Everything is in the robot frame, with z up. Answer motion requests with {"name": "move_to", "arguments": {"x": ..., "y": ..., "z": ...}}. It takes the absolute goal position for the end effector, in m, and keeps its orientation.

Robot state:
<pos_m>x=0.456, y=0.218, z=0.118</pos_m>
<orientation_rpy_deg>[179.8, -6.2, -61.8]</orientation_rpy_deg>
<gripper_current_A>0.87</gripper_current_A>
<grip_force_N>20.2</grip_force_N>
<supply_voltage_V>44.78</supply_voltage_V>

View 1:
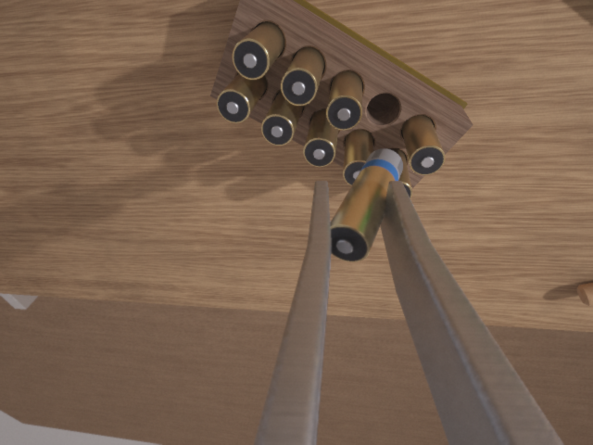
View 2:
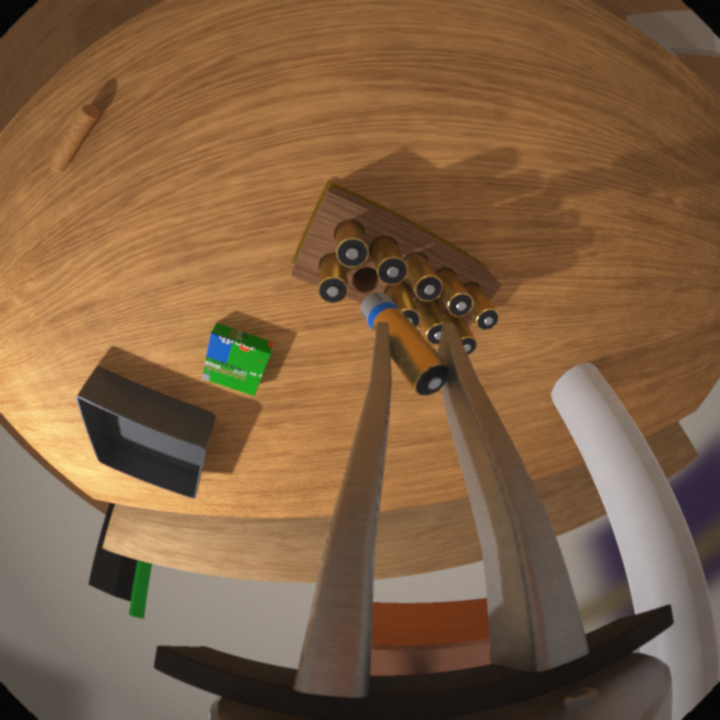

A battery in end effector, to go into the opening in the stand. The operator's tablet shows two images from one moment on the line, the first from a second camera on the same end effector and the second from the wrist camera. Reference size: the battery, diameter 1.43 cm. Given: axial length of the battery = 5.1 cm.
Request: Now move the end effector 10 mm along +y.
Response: {"name": "move_to", "arguments": {"x": 0.456, "y": 0.228, "z": 0.118}}
